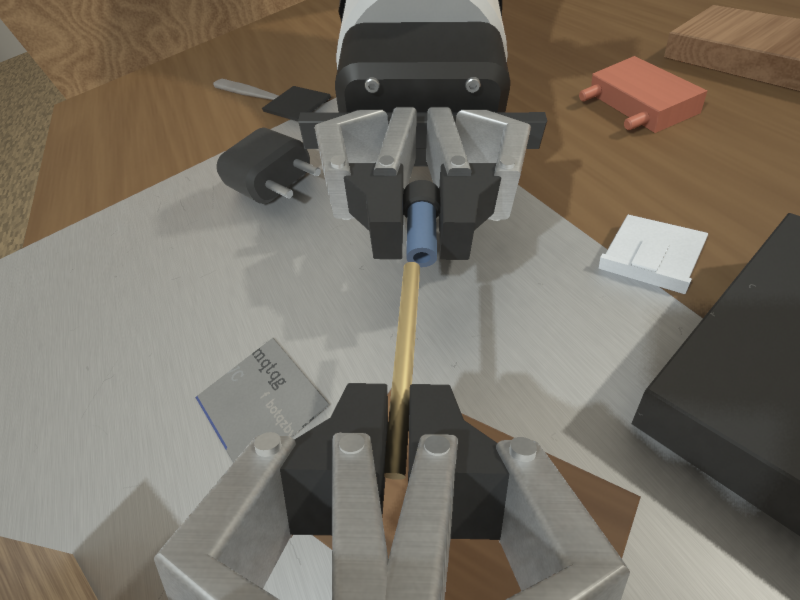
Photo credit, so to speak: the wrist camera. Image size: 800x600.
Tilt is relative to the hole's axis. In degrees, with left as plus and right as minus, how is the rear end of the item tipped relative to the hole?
+3°
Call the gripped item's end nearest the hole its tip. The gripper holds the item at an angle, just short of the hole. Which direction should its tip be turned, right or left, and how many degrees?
Left, 3 degrees
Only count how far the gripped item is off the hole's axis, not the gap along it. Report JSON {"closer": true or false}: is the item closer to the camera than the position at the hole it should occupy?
{"closer": true}
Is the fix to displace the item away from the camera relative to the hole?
Yes
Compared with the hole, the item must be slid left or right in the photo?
Right
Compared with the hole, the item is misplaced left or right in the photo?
Left
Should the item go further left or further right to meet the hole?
right
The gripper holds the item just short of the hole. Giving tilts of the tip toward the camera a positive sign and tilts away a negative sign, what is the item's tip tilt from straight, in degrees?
-3°
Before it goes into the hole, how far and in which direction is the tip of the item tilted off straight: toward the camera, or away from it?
3° away from the camera
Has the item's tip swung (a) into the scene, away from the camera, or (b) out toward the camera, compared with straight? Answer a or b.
a
